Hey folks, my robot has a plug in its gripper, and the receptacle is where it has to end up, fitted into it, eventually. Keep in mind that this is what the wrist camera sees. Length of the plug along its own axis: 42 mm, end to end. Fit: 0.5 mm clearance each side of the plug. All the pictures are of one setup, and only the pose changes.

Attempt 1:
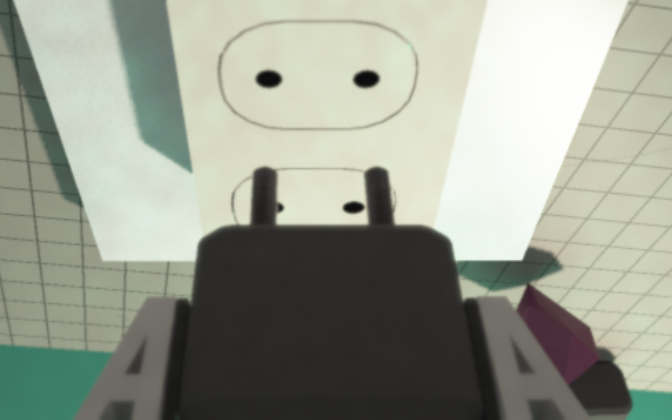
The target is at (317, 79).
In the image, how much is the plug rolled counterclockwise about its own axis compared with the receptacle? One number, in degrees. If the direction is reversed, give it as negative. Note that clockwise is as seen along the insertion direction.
0

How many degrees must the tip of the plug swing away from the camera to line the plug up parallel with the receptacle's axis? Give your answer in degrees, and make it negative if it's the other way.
0

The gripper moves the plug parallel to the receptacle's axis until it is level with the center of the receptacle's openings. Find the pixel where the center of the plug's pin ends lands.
(317, 79)

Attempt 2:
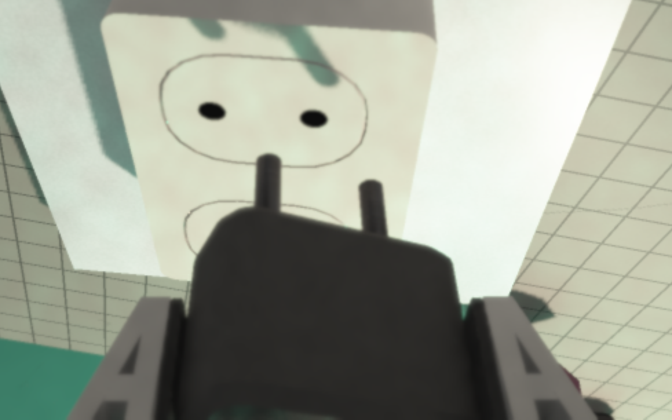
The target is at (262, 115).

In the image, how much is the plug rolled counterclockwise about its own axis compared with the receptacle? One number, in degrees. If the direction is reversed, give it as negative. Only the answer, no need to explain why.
-22

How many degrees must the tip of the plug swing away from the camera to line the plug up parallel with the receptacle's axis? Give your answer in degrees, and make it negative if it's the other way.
-1

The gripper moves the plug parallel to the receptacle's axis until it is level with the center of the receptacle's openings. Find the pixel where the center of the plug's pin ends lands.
(325, 118)

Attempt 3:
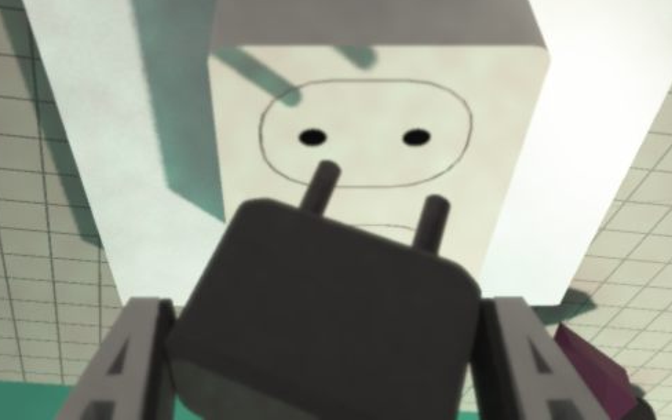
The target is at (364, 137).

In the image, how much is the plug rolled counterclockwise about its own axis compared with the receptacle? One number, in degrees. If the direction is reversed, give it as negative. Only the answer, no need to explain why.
0

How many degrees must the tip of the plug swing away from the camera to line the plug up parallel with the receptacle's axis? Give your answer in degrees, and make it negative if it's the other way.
-4

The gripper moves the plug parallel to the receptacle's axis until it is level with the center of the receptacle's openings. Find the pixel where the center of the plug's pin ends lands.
(377, 133)

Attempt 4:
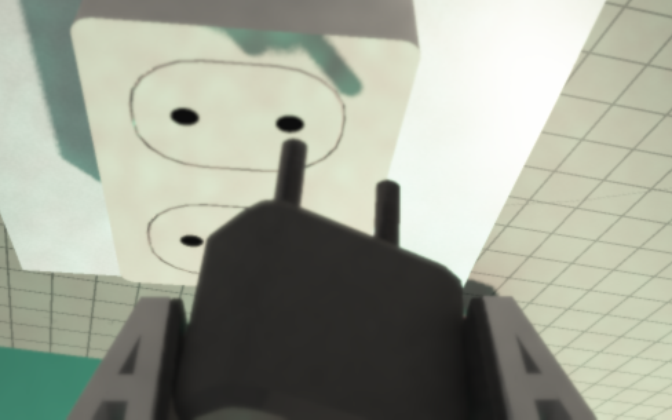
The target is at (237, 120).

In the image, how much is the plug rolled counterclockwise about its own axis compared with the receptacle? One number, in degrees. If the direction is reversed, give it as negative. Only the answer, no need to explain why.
-28

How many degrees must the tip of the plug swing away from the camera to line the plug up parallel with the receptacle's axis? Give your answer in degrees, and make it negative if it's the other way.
4

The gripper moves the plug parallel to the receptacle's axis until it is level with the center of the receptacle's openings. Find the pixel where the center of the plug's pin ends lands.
(342, 118)

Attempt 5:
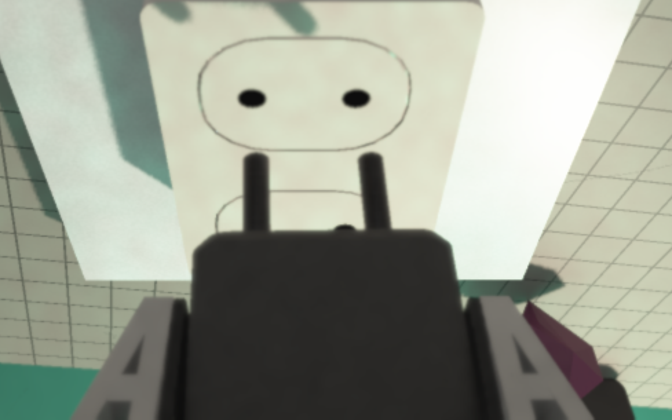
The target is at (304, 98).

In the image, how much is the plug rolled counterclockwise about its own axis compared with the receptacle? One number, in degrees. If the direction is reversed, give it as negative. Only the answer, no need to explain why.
-5

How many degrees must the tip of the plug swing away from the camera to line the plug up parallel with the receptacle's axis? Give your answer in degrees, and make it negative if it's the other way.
12

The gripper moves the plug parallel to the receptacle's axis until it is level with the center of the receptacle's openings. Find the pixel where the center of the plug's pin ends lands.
(311, 92)

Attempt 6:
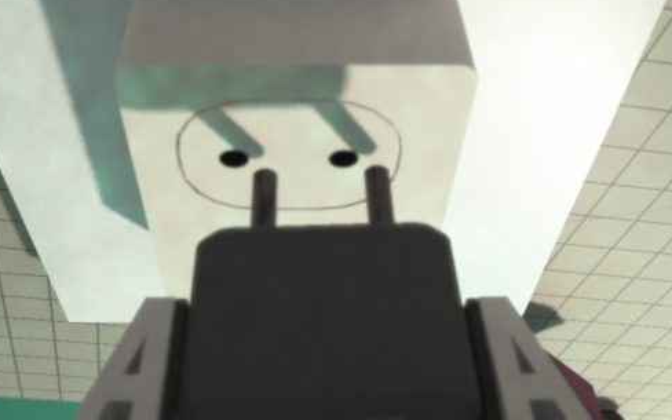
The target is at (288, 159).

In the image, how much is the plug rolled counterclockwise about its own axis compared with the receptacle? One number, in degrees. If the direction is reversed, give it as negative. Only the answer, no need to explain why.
3

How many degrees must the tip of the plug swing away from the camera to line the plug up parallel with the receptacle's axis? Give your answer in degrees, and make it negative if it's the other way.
0

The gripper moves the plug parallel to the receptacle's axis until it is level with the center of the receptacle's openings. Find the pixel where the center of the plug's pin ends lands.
(320, 161)

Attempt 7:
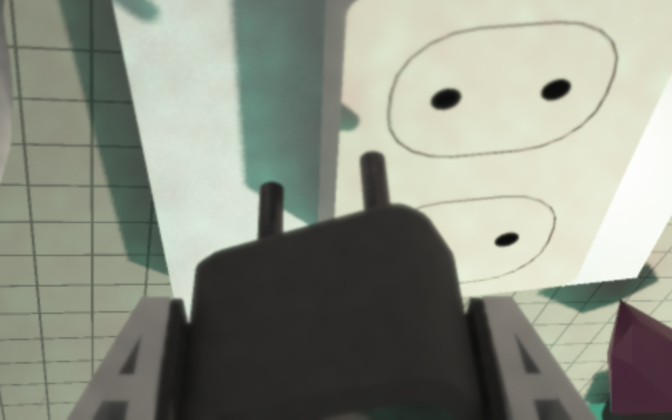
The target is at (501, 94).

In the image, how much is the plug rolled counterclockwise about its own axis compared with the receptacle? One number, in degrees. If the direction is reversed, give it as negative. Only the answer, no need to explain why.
27

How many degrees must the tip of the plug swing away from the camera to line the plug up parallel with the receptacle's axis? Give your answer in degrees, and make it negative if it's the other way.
0

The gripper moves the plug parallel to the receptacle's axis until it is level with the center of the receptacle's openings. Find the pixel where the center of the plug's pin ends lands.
(318, 160)
